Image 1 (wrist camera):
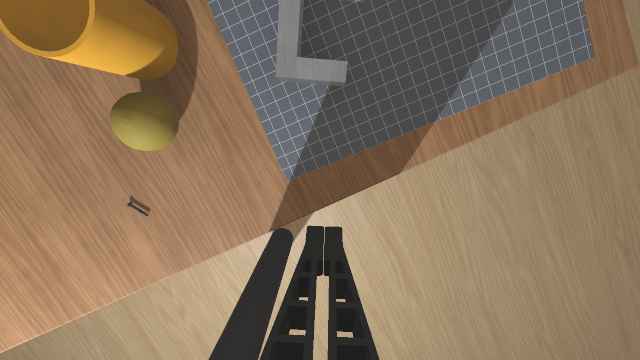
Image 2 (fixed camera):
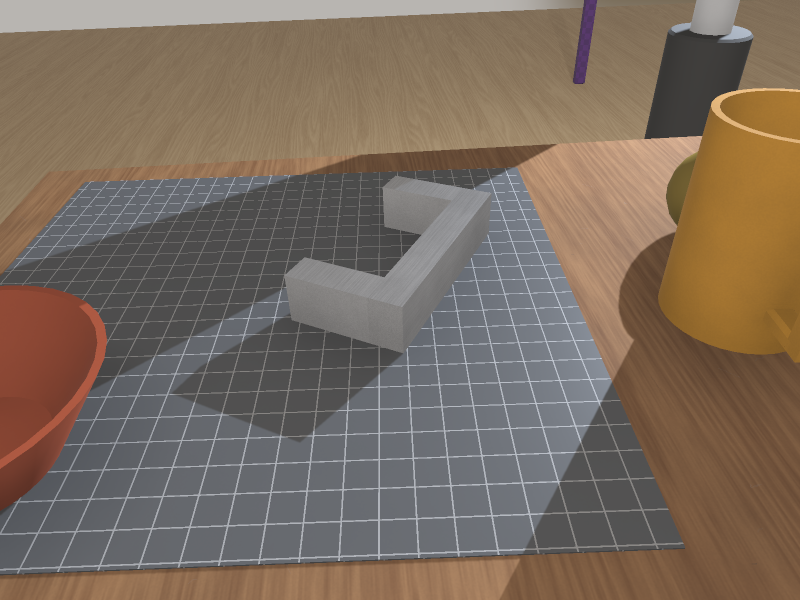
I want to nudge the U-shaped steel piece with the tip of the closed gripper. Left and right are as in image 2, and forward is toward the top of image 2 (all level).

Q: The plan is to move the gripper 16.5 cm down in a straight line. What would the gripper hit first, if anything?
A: Nothing
